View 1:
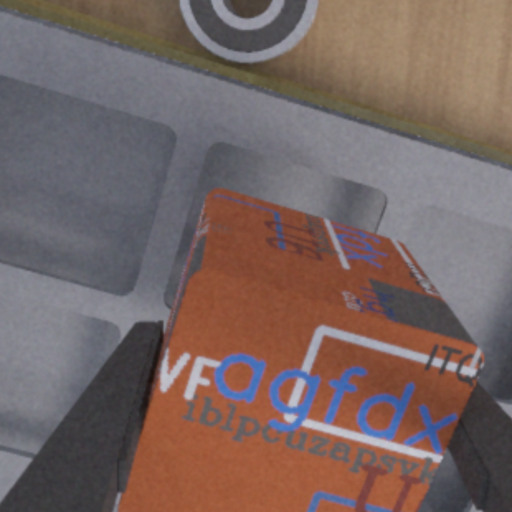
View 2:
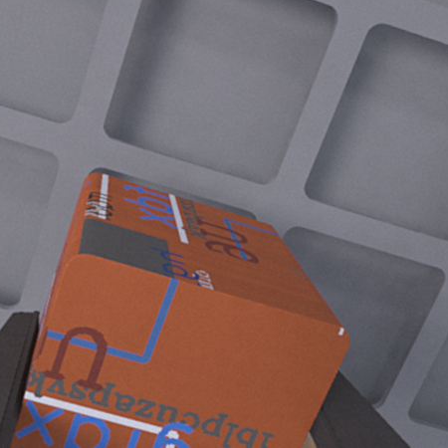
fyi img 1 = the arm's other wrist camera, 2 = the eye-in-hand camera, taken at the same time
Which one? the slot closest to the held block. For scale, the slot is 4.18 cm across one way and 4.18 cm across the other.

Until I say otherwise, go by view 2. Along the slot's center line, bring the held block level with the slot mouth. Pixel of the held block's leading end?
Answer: (148, 251)
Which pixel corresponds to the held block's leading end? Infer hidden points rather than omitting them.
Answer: (153, 287)
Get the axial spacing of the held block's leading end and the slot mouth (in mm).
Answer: 19.4
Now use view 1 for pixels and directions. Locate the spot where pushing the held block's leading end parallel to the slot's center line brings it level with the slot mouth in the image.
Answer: (274, 270)
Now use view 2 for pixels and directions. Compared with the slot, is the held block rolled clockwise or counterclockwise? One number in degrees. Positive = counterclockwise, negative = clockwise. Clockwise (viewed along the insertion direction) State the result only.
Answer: 0
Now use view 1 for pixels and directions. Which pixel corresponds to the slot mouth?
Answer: (273, 251)
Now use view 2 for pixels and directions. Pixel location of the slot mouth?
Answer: (149, 268)
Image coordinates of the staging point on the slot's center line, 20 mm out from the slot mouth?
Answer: (154, 308)
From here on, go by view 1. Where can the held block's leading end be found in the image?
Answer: (279, 308)
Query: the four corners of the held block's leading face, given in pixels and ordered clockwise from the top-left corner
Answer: (210, 184), (411, 244), (341, 420), (153, 368)
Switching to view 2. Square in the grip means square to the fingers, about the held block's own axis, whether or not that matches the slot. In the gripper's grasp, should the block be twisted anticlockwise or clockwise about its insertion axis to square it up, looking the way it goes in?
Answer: Anticlockwise
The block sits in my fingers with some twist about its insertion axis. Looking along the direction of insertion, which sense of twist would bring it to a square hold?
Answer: Counterclockwise
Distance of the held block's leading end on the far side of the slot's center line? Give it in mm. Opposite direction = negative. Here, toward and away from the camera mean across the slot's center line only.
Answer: -4.6
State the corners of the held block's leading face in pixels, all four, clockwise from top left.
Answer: (87, 169), (280, 227), (211, 393), (33, 344)
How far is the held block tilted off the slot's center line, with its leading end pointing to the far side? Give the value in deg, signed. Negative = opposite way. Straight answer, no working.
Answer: 0
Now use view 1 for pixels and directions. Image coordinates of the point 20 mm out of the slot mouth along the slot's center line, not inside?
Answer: (277, 287)
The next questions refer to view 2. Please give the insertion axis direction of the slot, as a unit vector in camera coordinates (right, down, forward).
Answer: [0.00, -0.27, 0.96]
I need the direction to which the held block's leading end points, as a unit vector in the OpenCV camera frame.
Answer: [0.00, -0.28, 0.96]
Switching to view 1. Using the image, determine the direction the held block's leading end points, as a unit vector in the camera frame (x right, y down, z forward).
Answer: [-0.01, -0.24, 0.97]
